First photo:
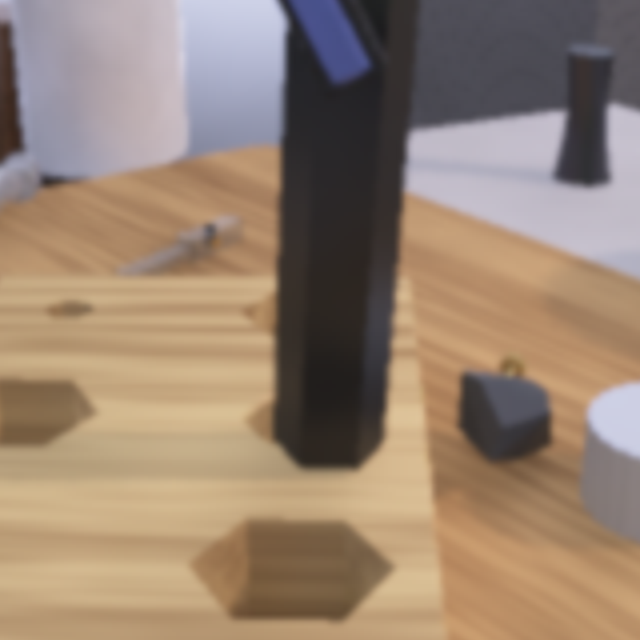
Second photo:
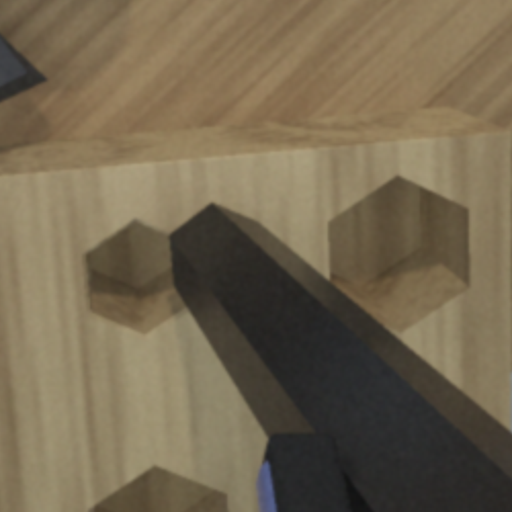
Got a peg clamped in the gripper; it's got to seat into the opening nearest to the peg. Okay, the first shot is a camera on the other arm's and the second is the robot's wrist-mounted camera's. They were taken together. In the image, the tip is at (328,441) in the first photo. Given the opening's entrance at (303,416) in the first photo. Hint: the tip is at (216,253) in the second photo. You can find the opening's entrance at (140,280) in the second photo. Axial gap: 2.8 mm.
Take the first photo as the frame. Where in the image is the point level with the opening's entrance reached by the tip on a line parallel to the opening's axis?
(328,454)

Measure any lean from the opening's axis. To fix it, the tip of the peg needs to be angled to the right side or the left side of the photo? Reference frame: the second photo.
It needs to be angled to the right side.

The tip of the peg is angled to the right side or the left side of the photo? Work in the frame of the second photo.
It is angled to the left side.

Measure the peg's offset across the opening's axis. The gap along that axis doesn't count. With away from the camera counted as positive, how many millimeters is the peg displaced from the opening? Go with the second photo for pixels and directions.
-2 mm

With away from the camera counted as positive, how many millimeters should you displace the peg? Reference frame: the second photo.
2 mm

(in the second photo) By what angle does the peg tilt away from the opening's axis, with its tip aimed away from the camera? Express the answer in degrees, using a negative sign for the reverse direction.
1

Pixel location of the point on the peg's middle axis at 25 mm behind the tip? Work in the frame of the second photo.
(256,299)

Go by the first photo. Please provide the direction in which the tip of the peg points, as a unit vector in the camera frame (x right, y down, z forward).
[-0.07, 0.86, 0.50]

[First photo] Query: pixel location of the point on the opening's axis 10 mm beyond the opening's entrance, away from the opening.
(303,372)

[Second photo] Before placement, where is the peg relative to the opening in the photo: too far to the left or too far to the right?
It's too far to the right.

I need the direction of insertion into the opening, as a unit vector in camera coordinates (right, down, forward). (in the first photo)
[-0.03, 0.92, 0.40]

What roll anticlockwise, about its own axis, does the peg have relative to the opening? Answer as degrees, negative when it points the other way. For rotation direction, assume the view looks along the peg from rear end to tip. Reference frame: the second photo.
1

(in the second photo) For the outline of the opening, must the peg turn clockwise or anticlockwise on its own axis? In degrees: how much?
1° clockwise

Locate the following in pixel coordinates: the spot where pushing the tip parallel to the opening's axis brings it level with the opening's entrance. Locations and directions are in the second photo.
(213,248)

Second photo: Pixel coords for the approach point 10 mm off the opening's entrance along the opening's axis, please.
(144,301)

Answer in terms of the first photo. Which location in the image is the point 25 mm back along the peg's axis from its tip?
(334,328)
